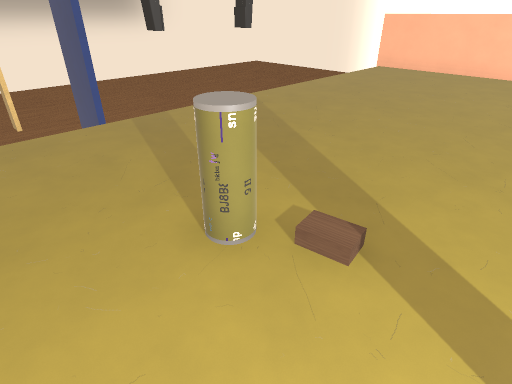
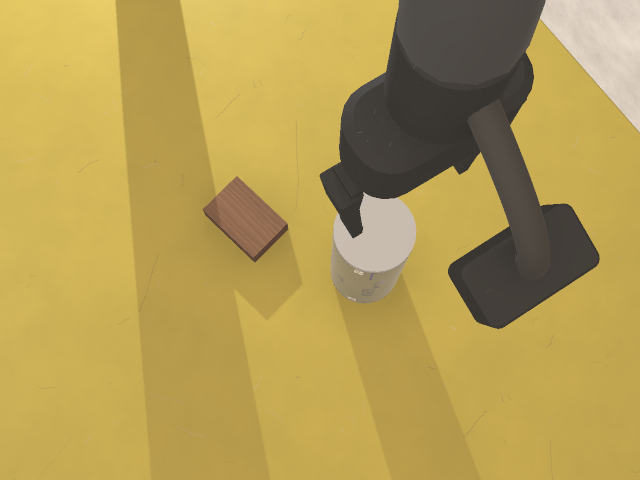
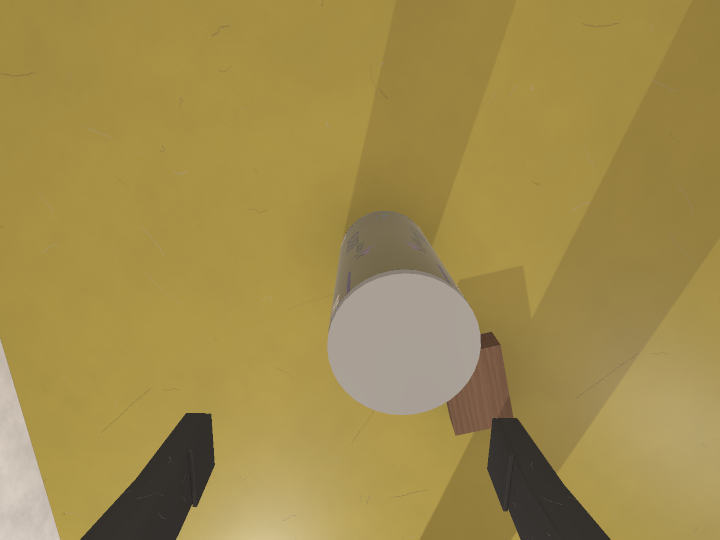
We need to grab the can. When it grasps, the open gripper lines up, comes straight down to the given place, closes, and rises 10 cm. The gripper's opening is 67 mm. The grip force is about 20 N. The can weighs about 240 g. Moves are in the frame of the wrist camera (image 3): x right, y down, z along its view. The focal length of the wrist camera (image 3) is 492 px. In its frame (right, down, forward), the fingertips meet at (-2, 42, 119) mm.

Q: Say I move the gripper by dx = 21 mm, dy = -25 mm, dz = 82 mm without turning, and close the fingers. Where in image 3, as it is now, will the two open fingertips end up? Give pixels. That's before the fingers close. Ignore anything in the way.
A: (324, 310) and (488, 313)

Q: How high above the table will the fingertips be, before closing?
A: 101 mm

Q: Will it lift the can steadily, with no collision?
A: Yes
